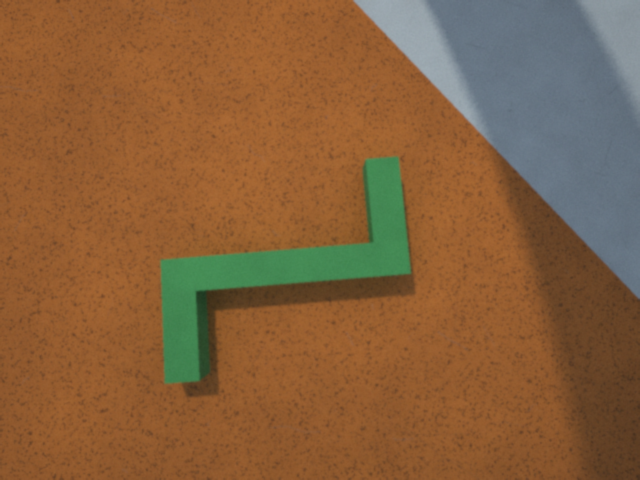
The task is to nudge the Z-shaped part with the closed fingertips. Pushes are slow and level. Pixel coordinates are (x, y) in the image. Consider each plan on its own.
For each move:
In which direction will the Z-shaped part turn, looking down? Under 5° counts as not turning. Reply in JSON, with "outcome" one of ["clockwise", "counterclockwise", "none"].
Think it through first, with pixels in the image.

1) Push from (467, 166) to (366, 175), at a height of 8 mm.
Center of mass: (286, 267)
Looking along the push, its line passes 40 mm right of the center of mass.
Pushing on the right turns it counterclockwise.
Answer: {"outcome": "counterclockwise"}

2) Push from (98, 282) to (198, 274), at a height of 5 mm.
Center of mass: (286, 267)
The line of the push goes through the center of mass.
That leaves almost no lever to turn it.
Answer: {"outcome": "none"}

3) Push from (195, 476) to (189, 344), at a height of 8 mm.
Center of mass: (286, 267)
Looking along the push, its line passes 46 mm left of the center of mass.
Pushing on the left turns it clockwise.
Answer: {"outcome": "clockwise"}
